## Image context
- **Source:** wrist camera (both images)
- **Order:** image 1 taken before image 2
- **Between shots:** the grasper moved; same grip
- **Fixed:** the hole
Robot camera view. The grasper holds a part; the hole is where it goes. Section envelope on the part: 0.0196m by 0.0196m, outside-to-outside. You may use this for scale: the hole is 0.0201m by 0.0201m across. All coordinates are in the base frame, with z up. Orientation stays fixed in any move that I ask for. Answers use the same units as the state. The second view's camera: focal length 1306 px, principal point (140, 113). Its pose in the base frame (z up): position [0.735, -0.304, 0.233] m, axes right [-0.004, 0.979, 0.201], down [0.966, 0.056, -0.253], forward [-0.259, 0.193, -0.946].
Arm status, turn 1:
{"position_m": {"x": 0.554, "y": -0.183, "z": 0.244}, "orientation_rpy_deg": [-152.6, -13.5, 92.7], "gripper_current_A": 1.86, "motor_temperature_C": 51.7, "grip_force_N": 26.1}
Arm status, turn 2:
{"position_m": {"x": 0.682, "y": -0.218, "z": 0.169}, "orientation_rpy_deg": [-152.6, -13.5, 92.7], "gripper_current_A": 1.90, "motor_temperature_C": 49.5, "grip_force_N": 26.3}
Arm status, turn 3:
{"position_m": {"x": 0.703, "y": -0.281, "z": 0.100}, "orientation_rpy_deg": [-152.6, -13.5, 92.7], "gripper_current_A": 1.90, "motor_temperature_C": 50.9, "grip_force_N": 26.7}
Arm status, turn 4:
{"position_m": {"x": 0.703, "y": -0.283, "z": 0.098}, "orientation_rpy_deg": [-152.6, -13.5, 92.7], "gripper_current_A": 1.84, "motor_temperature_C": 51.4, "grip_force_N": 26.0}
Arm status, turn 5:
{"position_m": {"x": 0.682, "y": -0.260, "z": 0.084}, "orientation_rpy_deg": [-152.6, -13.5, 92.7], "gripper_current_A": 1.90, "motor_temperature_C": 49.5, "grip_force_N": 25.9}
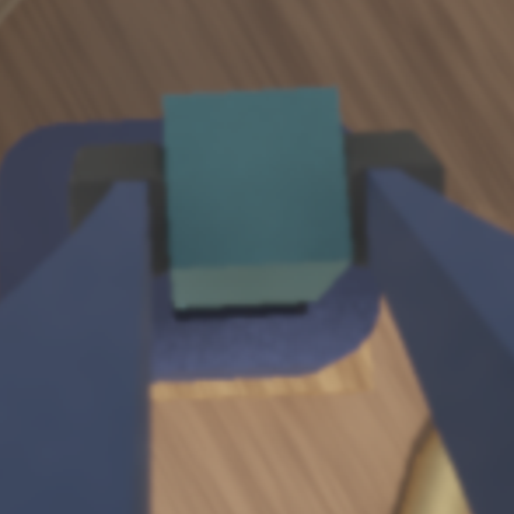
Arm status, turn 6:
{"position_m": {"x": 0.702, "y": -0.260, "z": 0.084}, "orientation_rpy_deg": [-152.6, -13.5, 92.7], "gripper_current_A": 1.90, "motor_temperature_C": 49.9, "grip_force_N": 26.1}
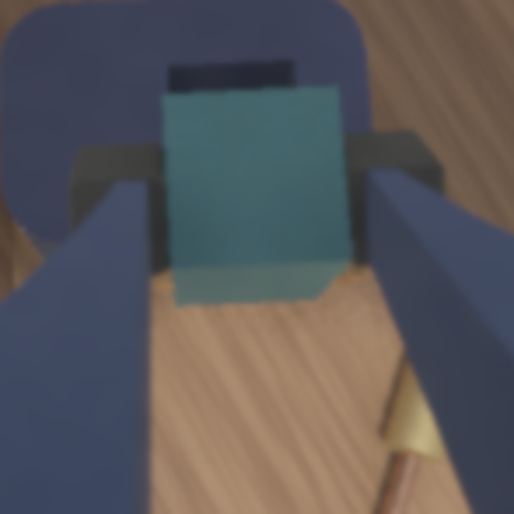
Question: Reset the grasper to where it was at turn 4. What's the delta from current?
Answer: {"x": 0.001, "y": -0.023, "z": 0.014}

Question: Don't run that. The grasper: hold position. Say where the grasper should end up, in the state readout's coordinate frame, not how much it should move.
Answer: {"x": 0.702, "y": -0.260, "z": 0.084}
